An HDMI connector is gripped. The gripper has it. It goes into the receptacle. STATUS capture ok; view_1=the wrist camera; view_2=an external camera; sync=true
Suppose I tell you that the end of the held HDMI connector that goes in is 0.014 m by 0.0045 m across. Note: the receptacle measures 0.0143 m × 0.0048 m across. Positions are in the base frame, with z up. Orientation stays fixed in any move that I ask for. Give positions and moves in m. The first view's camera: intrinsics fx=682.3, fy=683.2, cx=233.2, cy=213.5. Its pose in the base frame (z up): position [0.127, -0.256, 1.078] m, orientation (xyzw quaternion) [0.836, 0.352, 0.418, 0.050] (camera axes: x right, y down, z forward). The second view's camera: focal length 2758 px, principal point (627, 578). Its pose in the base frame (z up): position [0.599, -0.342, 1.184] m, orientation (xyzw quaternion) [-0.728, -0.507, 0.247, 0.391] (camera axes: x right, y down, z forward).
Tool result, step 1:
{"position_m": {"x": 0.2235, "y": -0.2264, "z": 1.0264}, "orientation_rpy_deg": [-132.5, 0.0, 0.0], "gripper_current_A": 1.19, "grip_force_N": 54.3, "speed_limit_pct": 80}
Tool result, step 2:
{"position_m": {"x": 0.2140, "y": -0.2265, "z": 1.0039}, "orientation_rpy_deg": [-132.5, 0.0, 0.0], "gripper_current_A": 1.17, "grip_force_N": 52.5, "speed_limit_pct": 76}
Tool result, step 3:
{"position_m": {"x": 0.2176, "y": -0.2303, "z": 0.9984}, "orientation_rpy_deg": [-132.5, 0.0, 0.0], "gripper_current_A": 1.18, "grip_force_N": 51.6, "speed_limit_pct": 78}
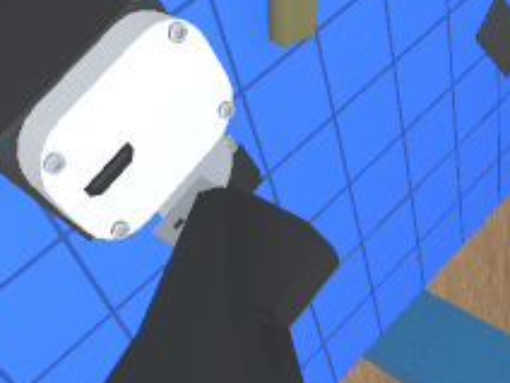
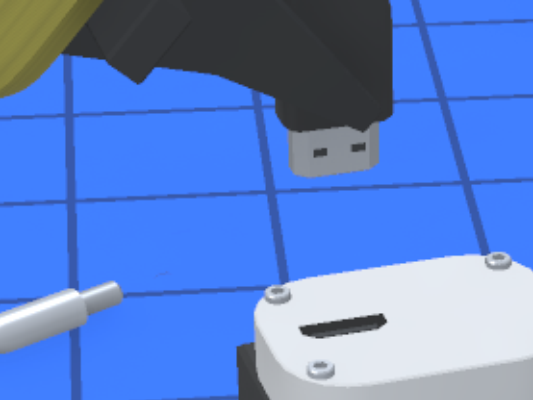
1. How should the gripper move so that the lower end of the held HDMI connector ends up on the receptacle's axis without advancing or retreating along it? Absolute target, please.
{"x": 0.2207, "y": -0.2304, "z": 0.9984}

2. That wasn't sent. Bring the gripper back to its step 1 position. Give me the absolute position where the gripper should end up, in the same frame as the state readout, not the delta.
{"x": 0.2235, "y": -0.2264, "z": 1.0264}
